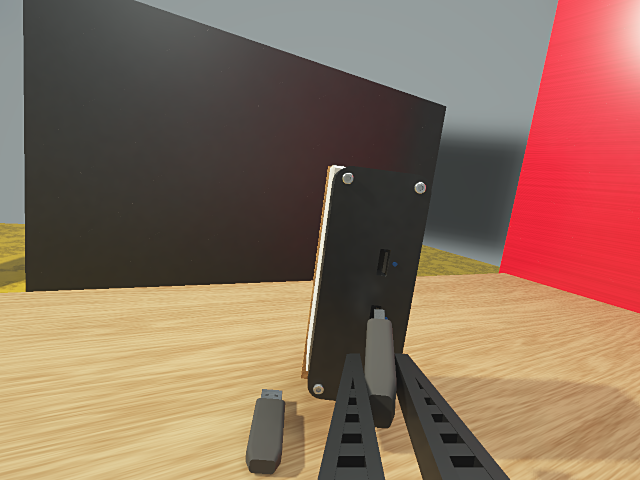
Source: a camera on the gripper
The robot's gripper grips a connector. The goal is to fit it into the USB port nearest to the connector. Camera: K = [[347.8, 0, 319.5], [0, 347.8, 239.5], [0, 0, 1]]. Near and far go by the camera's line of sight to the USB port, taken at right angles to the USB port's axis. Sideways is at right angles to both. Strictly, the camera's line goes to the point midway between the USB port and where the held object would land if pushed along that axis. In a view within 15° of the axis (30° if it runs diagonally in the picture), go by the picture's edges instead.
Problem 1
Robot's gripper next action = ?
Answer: Swing the connector's back end 11° right, pivoting on its tip. Roll it 7° clockwise, as seen from its back end. Shift the connector 1 mm left and 1 mm away from the camera. Then push it straight in.
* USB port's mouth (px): (374, 318)
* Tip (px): (378, 321)
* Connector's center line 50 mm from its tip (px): (379, 403)
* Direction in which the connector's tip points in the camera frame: [0.16, -0.26, 0.95]
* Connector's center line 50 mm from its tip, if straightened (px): (409, 389)
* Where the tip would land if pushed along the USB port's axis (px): (375, 314)
